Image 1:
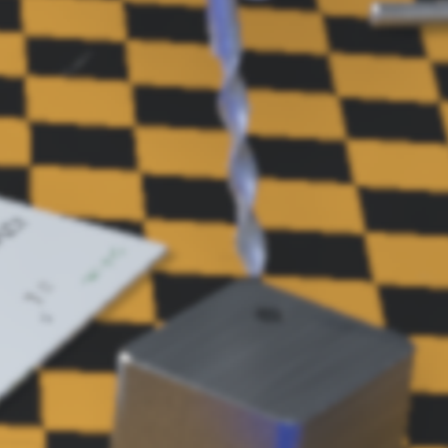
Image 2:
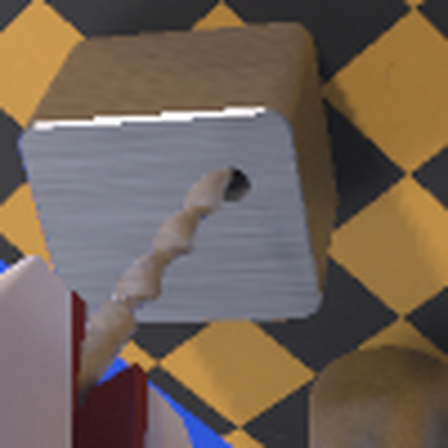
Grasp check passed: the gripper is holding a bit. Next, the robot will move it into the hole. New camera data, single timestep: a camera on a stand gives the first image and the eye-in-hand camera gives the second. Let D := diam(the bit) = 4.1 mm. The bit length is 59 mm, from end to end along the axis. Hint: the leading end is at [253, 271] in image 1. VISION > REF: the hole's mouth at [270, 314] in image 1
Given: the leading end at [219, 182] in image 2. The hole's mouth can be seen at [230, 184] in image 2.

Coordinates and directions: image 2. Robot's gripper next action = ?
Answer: Tilt the bit's rear end 9 degrees right and 8 degrees to the far side, pivoting on its leading end. Move the bit 1.2 mm right and 3.5 mm to the far side. Then push it straight in.
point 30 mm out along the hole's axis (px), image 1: [292, 117]
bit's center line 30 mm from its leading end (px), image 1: [229, 70]
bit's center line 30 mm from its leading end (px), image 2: [125, 307]
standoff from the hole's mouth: 5.3 mm
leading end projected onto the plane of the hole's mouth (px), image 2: [227, 157]
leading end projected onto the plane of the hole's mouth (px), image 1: [249, 305]
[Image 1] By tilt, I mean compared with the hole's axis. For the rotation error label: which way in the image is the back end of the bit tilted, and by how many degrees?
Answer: Left, 12°
